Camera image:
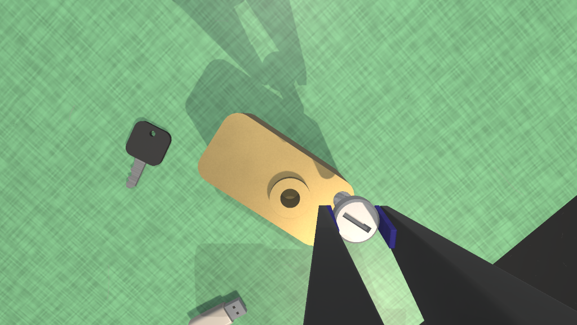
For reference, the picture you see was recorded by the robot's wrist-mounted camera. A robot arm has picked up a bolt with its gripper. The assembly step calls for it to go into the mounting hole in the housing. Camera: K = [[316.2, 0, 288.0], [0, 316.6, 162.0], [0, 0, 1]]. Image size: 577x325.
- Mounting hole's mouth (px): [290, 198]
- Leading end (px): [342, 200]
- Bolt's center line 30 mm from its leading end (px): [355, 219]
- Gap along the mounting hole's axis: 12 mm
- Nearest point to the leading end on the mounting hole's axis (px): [290, 204]
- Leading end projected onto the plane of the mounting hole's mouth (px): [338, 194]
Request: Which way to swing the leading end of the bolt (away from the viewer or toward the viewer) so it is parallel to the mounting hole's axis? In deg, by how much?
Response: Toward, 0.2°
